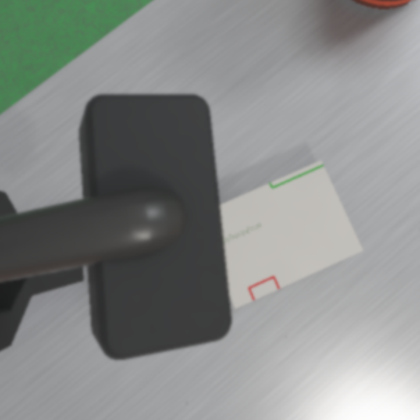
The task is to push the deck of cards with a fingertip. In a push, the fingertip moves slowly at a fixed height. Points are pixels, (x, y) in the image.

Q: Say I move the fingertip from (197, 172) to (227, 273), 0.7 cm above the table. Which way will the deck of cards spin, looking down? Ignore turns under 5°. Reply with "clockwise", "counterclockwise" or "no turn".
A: counterclockwise
